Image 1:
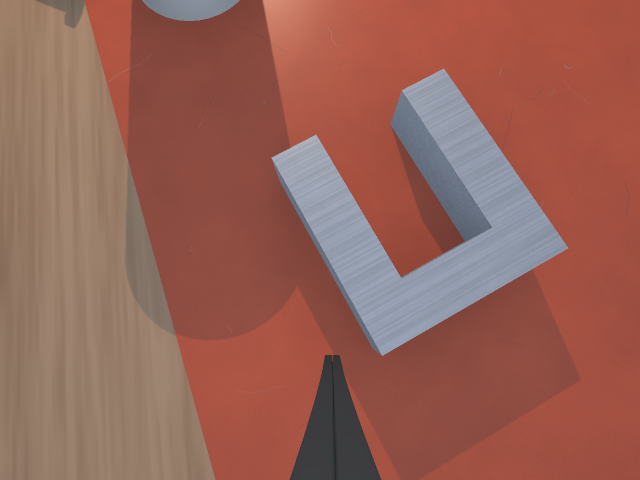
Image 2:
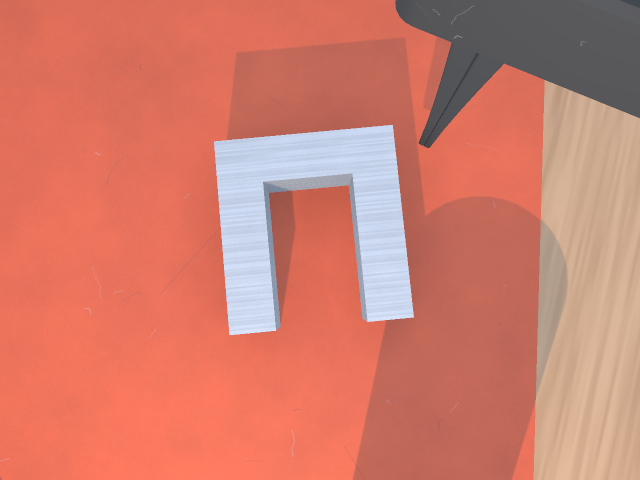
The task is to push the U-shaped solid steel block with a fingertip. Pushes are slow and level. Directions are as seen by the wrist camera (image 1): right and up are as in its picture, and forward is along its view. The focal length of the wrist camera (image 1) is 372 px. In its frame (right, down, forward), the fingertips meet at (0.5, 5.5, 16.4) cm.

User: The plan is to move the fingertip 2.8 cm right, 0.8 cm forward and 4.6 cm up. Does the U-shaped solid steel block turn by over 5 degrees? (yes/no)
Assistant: no

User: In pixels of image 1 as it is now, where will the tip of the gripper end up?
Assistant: (392, 258)

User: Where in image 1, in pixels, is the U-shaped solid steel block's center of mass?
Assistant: (415, 223)

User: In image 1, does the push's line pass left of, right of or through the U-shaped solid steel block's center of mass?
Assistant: Through it

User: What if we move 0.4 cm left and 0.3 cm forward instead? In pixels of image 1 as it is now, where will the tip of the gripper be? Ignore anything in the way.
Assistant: (322, 362)

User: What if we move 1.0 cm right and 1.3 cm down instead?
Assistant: (354, 394)
